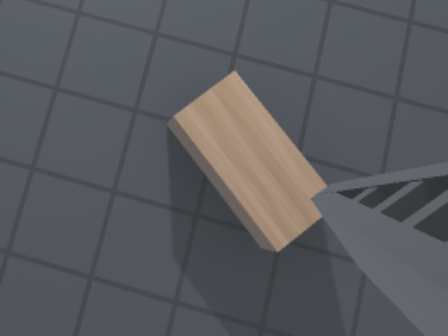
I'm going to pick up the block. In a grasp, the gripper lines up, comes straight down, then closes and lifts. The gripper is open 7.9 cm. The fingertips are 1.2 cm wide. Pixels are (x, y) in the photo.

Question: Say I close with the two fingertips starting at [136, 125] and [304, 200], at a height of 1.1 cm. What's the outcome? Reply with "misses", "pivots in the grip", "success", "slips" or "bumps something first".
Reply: bumps something first
